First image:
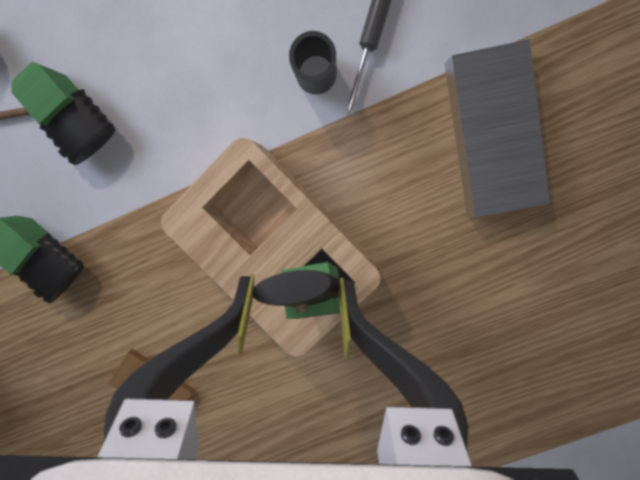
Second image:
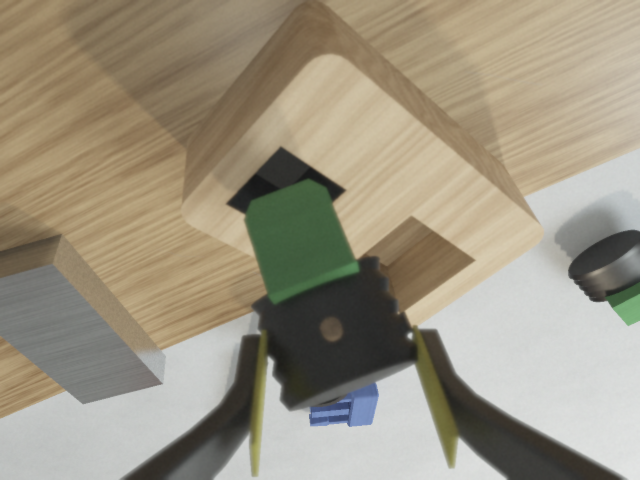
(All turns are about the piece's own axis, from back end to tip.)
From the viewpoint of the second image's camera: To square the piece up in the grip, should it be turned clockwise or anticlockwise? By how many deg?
clockwise, 10°
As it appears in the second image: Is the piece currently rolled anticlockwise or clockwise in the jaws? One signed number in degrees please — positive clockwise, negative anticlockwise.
-10
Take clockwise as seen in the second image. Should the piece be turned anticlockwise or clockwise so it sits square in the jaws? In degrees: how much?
clockwise, 10°
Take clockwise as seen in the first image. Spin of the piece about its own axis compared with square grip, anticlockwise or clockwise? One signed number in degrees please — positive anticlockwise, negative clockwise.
+10
